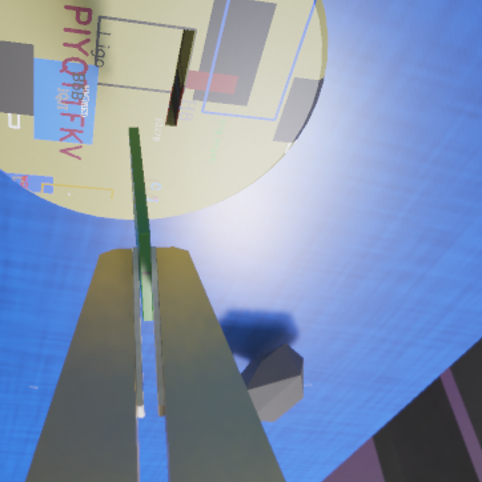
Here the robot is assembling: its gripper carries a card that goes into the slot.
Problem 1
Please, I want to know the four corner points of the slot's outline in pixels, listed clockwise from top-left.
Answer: x=183, y=29, x=194, y=31, x=175, y=126, x=165, y=125

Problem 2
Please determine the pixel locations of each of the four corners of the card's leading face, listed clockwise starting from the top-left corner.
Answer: x=128, y=126, x=138, y=126, x=142, y=214, x=133, y=215

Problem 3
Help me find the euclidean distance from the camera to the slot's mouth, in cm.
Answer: 15.7 cm

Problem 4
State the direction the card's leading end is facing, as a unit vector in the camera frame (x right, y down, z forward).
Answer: [-0.11, -0.76, 0.64]

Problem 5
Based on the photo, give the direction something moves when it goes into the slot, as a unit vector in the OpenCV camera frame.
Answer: [-0.08, -0.78, 0.62]

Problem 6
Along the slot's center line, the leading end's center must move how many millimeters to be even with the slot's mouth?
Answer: 21 mm

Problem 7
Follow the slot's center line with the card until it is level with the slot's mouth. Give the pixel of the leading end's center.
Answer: x=133, y=115

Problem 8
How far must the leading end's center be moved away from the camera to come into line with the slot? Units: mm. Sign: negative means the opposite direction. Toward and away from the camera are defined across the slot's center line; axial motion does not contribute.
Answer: -8

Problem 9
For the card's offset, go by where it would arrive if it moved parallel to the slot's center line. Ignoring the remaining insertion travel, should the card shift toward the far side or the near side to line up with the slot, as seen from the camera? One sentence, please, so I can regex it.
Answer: It should shift toward the near side.

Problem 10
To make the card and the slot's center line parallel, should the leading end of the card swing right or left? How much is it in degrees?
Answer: Right, 2 deg

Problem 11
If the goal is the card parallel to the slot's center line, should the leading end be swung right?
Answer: Yes

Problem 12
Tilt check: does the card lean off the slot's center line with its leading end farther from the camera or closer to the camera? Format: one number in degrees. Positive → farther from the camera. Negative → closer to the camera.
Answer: 2

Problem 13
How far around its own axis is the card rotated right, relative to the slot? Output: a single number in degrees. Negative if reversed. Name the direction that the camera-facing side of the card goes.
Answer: -9

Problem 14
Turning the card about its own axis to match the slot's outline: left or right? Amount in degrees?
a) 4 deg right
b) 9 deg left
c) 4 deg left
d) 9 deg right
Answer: d
